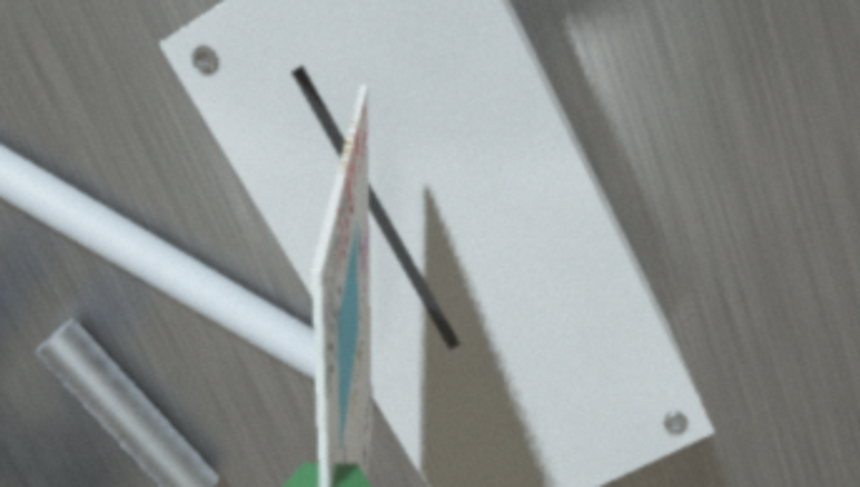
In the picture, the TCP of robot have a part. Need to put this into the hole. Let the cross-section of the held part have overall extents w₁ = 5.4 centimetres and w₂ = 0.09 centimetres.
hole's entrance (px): (379, 214)
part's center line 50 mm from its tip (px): (348, 392)
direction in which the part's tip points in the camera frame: [0.03, -0.47, 0.88]

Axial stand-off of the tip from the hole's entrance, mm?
Can't tell exactly from nearly end-on: about 18 to 42 mm. A side view would settle it.
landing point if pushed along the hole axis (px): (376, 220)

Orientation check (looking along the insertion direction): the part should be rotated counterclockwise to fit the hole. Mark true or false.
True

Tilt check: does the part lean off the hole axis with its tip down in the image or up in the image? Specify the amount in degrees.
up, 1 degree

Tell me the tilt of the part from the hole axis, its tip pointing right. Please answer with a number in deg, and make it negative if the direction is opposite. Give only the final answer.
-1

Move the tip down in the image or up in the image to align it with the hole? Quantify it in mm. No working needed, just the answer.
up, 1.1 mm

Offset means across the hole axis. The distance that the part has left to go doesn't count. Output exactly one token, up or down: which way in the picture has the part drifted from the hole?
down
